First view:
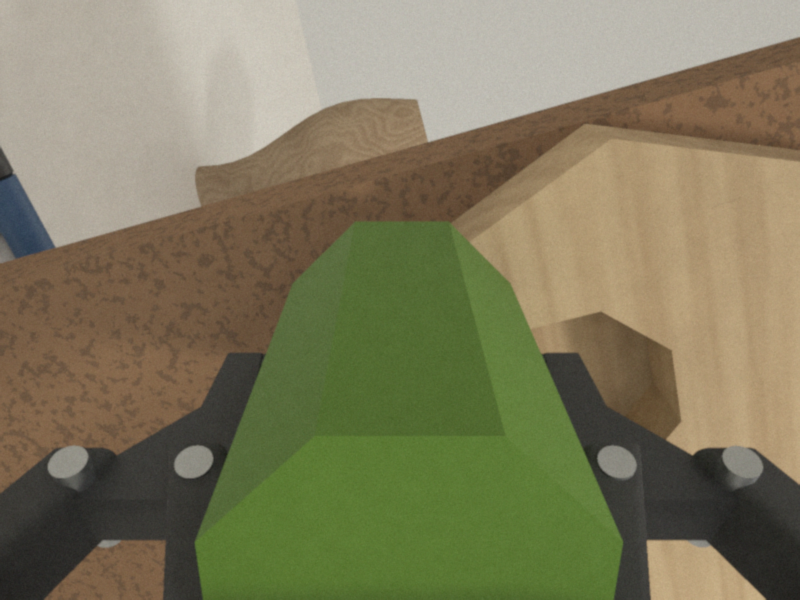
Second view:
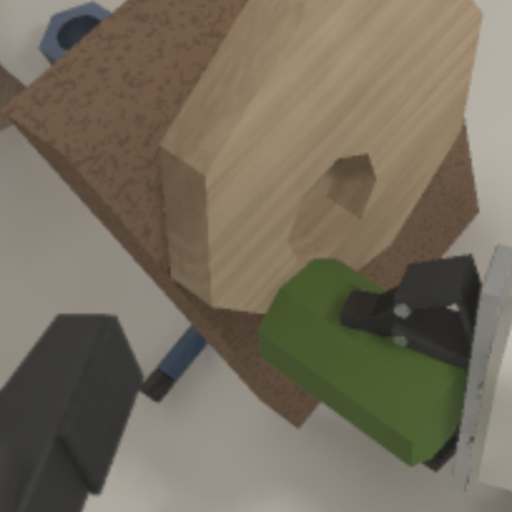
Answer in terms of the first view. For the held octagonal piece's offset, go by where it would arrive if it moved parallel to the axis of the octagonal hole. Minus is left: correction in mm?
27.0 mm
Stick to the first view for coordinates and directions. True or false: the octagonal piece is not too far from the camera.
True
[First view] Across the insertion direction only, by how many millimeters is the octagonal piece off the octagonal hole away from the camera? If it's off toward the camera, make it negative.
-27.7 mm
